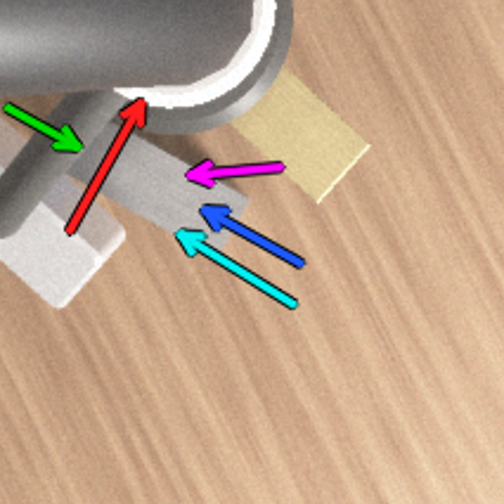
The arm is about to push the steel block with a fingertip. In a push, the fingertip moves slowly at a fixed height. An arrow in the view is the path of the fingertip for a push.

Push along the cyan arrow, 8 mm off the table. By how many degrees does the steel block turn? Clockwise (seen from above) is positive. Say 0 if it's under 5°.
11
